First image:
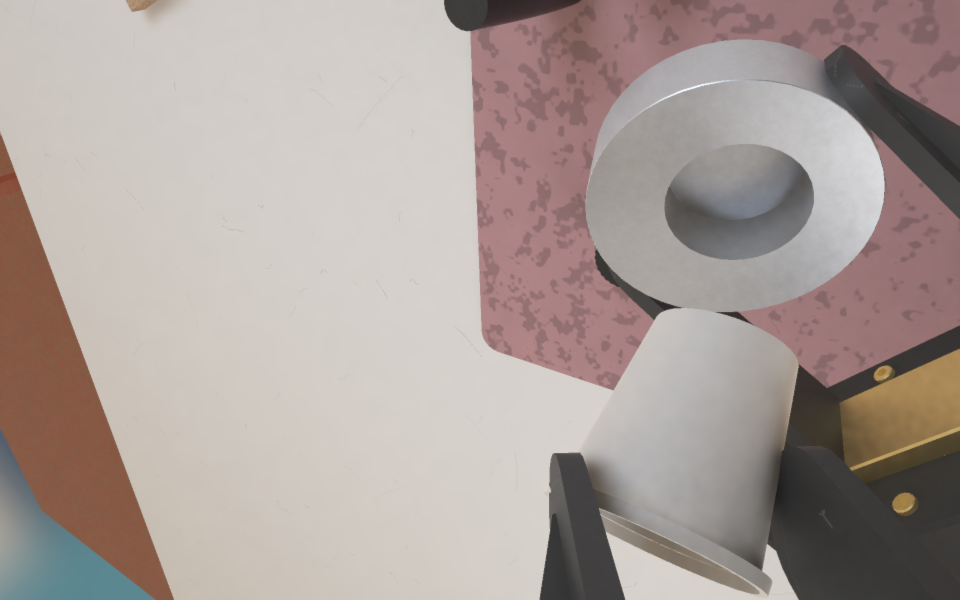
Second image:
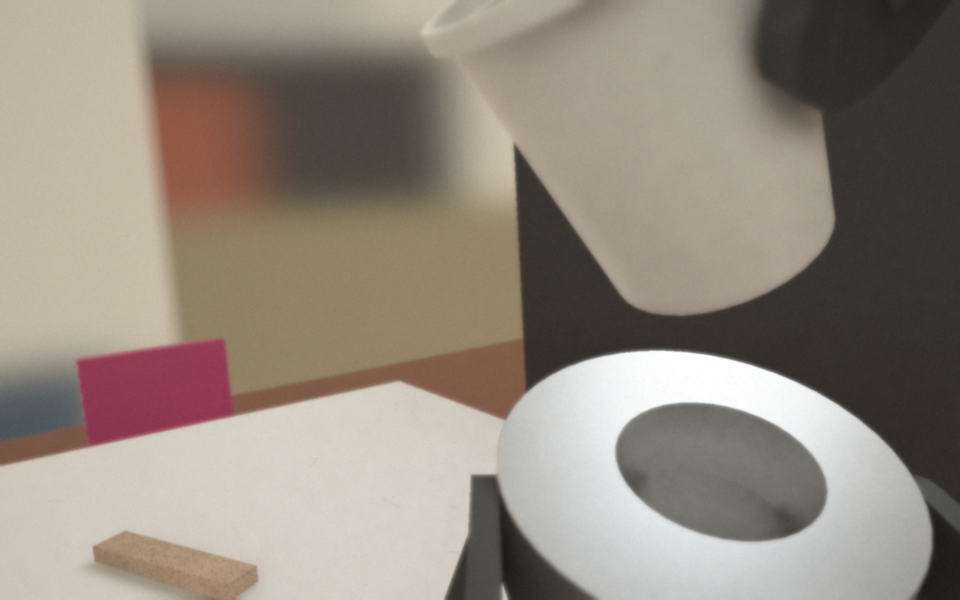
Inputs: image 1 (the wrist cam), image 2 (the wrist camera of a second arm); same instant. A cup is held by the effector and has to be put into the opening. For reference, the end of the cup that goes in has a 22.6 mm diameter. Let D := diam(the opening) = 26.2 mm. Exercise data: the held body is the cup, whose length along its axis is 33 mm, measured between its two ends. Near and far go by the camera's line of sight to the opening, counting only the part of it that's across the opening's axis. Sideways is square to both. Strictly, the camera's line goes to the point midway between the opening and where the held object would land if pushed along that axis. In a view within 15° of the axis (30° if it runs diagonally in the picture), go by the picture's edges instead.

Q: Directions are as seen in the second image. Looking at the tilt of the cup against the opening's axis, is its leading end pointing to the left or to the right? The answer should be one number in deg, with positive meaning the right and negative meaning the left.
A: 25

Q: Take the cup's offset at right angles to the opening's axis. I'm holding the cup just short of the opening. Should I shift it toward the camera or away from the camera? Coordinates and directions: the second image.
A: I should shift it away from the camera.

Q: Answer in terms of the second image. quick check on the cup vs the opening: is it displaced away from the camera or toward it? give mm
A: toward the camera, 3 mm

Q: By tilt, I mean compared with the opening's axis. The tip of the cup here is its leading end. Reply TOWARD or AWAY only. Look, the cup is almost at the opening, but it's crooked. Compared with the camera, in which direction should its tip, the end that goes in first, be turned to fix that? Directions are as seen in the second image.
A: TOWARD

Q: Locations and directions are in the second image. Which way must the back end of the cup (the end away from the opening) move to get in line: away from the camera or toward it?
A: Away from the camera

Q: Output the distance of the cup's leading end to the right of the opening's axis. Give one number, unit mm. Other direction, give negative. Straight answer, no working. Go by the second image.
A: -4

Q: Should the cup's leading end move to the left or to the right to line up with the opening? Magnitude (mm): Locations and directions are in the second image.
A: right, 4 mm
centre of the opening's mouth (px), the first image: (736,205)
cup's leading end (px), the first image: (723,344)
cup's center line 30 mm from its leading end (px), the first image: (657,522)
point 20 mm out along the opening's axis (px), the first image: (741,275)
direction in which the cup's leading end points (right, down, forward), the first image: [0.43, -0.85, 0.30]
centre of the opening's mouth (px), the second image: (717,462)
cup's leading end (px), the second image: (716,244)
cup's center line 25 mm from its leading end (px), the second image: (627,22)
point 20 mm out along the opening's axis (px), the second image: (744,330)
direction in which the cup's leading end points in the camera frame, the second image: [0.48, 0.76, 0.44]
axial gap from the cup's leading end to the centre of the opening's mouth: 32 mm
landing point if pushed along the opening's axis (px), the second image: (678,470)
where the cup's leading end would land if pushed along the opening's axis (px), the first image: (719,226)

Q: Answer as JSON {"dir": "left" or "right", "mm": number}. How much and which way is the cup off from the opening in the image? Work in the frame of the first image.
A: {"dir": "left", "mm": 3}

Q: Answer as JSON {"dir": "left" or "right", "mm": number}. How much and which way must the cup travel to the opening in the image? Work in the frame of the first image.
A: {"dir": "right", "mm": 3}
